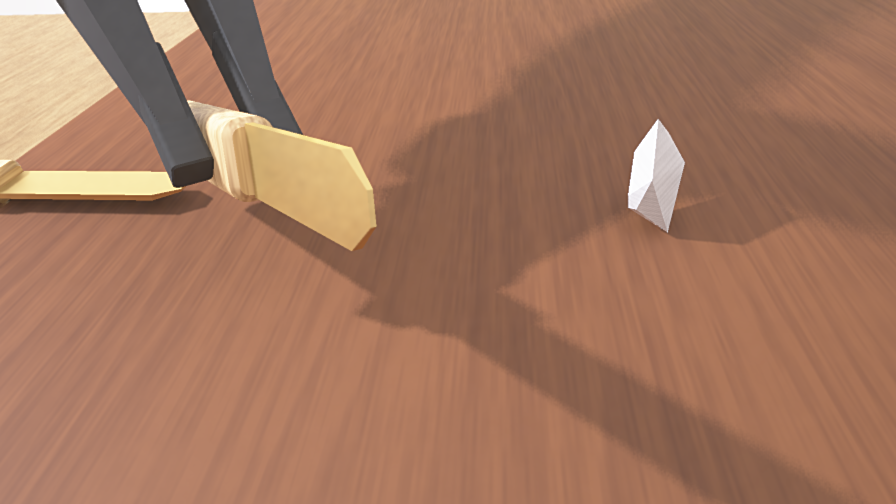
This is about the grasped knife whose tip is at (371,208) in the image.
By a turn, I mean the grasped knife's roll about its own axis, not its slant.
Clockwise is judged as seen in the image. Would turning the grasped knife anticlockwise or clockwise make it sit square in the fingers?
Anticlockwise
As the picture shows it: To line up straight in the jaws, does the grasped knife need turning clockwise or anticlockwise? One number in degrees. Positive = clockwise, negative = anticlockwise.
-6.6
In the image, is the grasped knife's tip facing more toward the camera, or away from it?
Toward
